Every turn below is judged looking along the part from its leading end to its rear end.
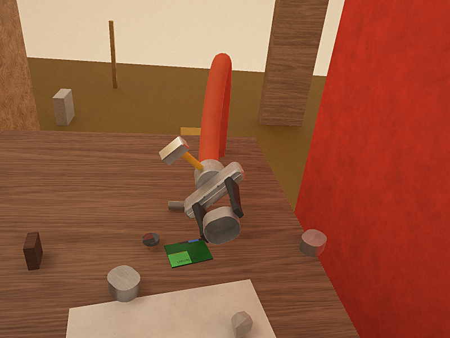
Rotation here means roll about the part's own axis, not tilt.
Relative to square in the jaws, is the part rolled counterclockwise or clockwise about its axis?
clockwise

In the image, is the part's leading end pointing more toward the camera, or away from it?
toward
